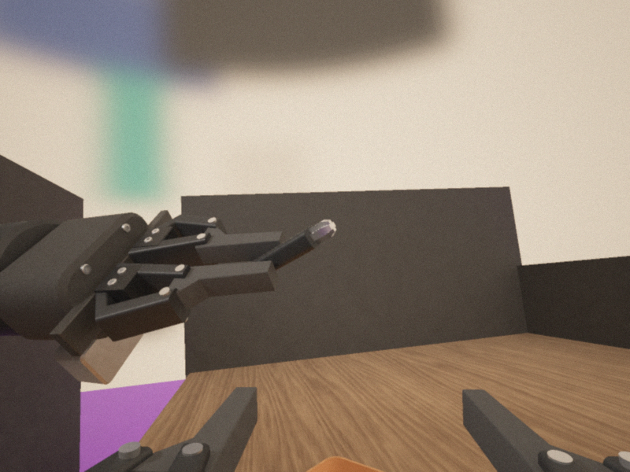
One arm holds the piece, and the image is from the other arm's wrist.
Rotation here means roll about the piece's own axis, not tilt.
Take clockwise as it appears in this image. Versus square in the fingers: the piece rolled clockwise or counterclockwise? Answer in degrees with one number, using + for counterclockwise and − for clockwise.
-24
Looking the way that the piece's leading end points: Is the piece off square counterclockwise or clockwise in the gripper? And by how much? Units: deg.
counterclockwise, 24°
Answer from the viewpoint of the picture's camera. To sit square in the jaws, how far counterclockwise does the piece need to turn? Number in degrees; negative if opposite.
24
